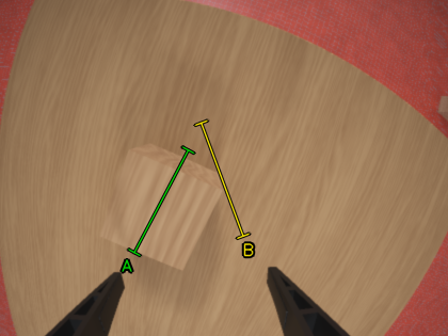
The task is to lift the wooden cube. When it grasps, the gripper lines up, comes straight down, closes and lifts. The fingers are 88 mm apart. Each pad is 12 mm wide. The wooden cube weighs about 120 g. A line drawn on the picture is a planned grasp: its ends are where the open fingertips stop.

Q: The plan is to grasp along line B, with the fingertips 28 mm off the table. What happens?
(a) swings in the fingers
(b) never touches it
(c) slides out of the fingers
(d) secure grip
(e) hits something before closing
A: c
